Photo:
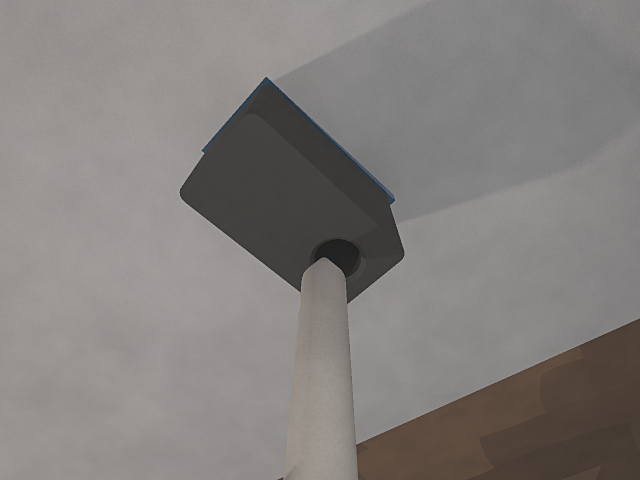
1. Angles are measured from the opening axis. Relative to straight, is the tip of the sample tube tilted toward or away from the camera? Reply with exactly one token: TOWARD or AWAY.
AWAY
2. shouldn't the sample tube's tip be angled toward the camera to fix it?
yes
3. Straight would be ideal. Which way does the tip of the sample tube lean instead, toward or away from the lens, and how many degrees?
Away from the lens, 2°
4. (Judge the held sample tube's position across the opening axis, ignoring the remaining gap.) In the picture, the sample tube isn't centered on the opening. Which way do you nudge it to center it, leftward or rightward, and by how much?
Rightward, 5.0 mm
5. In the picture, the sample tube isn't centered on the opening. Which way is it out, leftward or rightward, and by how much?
Leftward, 5.0 mm
